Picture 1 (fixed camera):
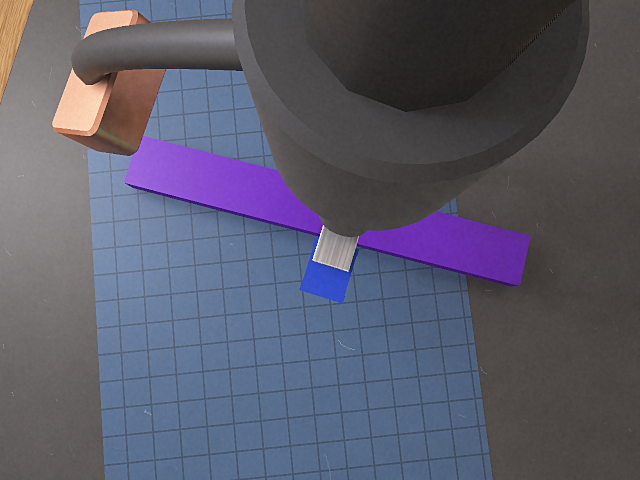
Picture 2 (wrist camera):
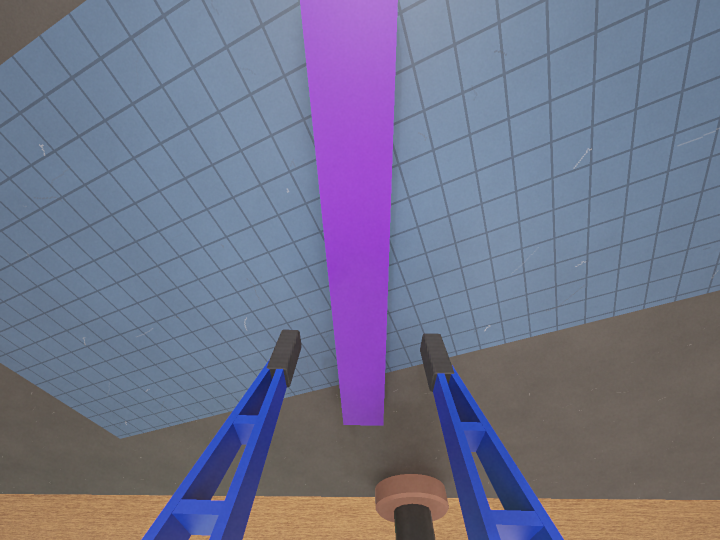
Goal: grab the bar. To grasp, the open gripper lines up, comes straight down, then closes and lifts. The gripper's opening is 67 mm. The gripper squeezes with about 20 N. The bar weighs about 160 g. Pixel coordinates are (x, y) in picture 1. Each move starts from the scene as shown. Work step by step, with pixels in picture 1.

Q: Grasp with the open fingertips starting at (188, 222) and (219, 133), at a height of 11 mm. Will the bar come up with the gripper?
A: Way in: clear.
The fingers overlap it by 7 mm from their tips.
Width at the pads: 35 mm
Once gripped, the pads press on it head-on.
Weight: about 160 g
Center of mass: (325, 211), 89 mm horizontally from the middle of where it's gripped
The pads can hold that.
Answer: Yes

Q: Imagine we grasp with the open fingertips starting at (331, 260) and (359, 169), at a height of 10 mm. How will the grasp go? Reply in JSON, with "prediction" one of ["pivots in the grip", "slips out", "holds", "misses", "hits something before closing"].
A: Way in: clear.
The fingers overlap it by 8 mm from their tips.
Width at the pads: 35 mm
Once gripped, the pads press on it head-on.
Weight: about 160 g
Center of mass: (325, 211), 14 mm horizontally from the middle of where it's gripped
The pads can hold that.
Answer: {"prediction": "holds"}

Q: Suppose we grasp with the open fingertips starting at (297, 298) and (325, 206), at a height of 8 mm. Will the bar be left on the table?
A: Way in: a finger hits the bar at (320, 189).
Answer: Yes.

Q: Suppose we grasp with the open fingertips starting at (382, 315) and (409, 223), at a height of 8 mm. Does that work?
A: Way in: a finger hits the bar at (406, 206).
Answer: No

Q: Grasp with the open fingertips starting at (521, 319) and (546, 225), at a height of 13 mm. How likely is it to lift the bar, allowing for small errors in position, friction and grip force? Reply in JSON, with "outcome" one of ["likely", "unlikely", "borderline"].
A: Way in: clear.
Between the pads: nothing. They close 3 mm to the side of it.
Answer: {"outcome": "unlikely"}
